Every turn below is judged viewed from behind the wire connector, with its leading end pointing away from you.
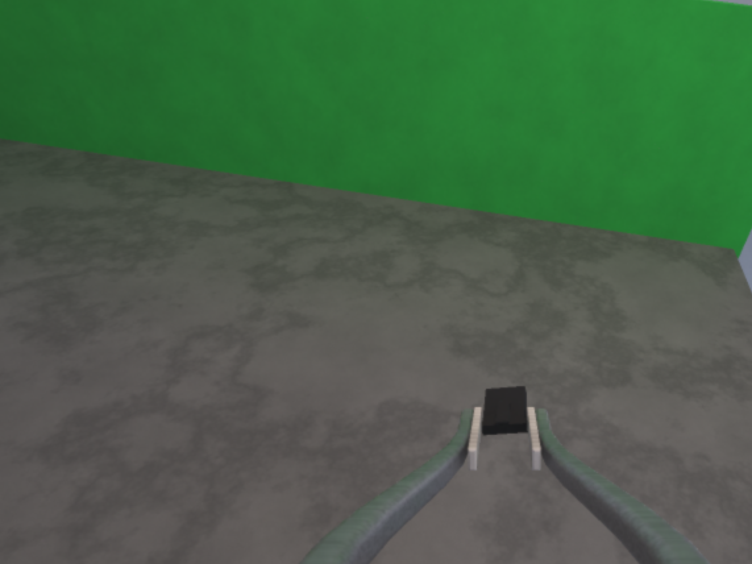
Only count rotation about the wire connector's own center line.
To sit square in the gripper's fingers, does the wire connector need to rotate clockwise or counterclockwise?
clockwise

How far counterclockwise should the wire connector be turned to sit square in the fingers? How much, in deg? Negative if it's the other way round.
-10
